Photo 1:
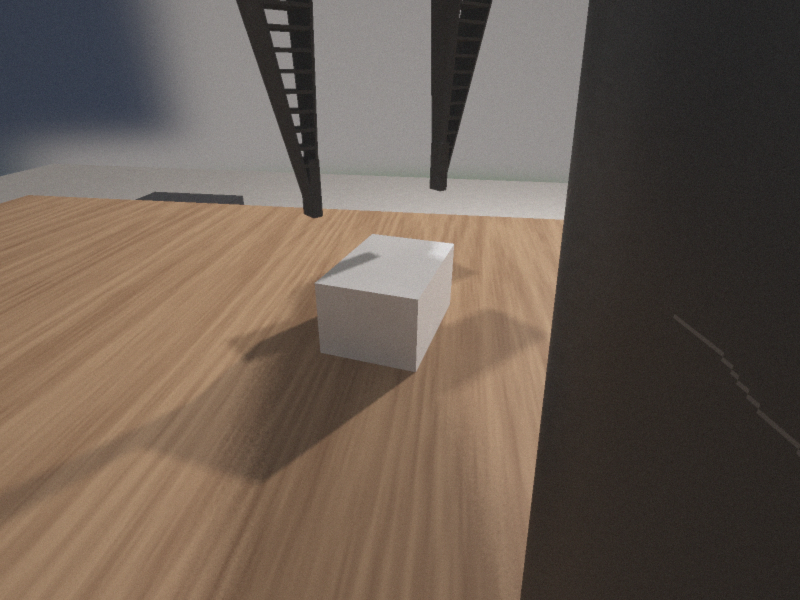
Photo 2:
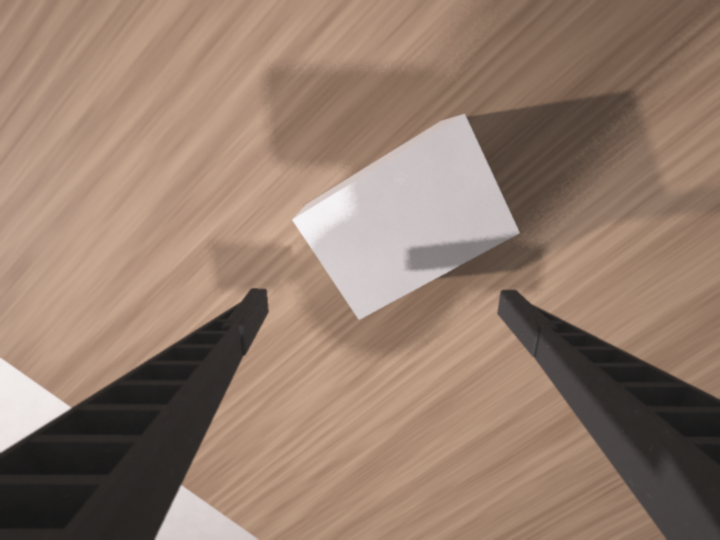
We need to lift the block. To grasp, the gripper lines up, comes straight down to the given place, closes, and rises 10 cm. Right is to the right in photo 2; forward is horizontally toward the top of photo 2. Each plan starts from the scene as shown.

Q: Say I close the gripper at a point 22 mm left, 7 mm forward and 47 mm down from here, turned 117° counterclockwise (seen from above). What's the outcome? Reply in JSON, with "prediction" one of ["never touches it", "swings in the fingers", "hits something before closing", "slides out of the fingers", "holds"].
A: {"prediction": "holds"}

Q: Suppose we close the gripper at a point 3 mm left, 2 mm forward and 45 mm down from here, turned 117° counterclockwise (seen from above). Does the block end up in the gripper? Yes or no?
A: Yes

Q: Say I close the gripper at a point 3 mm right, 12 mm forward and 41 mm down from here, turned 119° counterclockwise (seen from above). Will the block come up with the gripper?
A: Yes

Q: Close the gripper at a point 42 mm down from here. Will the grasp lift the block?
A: No.

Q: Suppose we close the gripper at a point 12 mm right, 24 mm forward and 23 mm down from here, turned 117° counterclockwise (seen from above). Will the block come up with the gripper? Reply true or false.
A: false

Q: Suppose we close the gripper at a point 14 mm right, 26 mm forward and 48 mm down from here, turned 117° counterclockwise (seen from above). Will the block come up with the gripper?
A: Yes

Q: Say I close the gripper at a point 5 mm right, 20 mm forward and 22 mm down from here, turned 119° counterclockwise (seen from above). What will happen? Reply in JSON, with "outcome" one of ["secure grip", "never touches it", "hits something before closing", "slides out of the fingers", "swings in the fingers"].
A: {"outcome": "never touches it"}

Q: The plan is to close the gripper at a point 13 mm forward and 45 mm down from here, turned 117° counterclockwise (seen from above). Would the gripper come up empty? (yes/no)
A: no

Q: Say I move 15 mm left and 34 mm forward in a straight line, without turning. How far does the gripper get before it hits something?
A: All the way

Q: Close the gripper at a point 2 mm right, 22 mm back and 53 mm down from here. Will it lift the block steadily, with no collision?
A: No.
